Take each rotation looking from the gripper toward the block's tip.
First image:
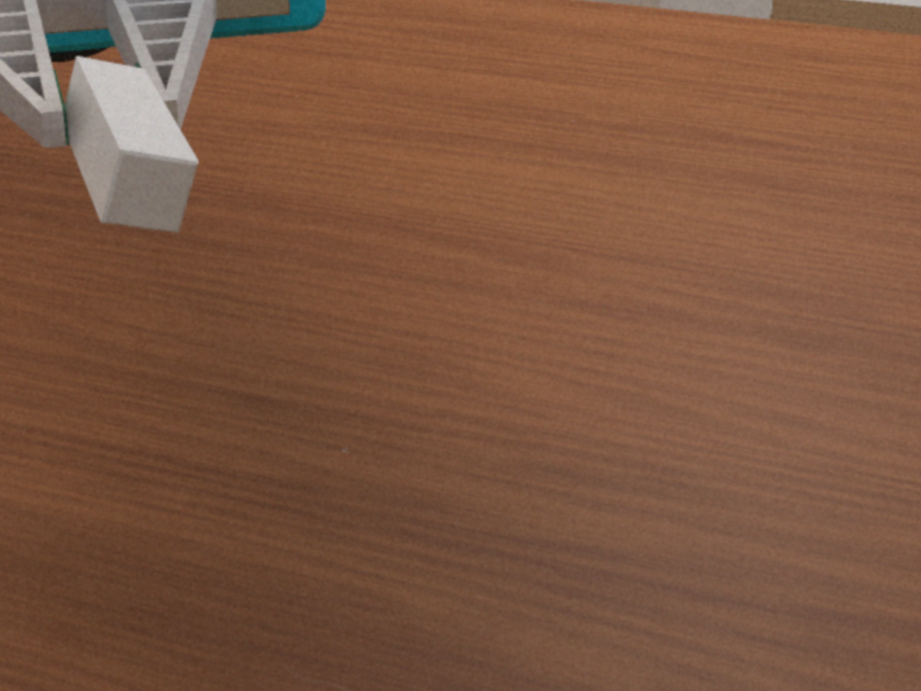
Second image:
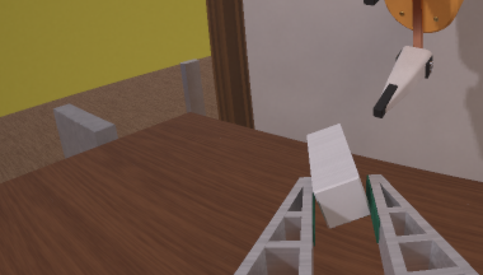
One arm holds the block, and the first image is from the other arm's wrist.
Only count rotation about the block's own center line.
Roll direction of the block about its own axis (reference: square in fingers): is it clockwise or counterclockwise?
Counterclockwise
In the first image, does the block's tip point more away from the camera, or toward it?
Toward
